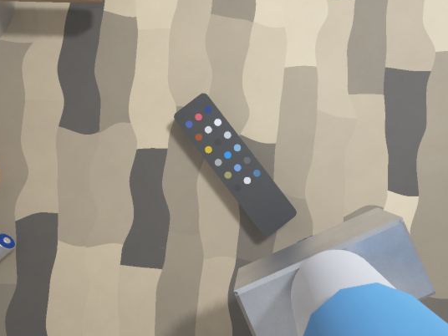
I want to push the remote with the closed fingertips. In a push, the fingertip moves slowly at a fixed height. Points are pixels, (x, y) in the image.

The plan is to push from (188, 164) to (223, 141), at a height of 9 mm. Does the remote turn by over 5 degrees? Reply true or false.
true
